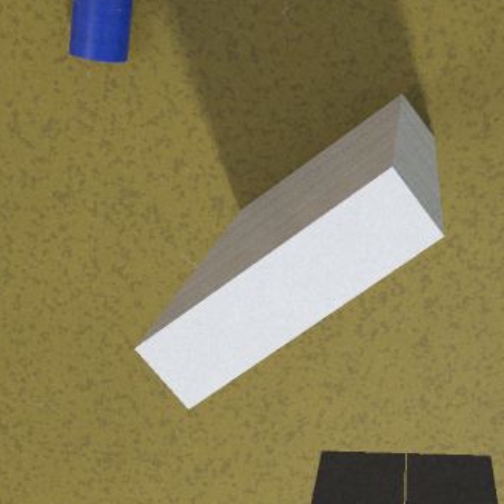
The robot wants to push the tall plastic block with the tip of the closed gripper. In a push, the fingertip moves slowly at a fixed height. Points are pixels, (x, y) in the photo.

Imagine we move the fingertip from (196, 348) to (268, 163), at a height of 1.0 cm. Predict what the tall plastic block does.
It slides, and turns clockwise by about 45° (seen from above).
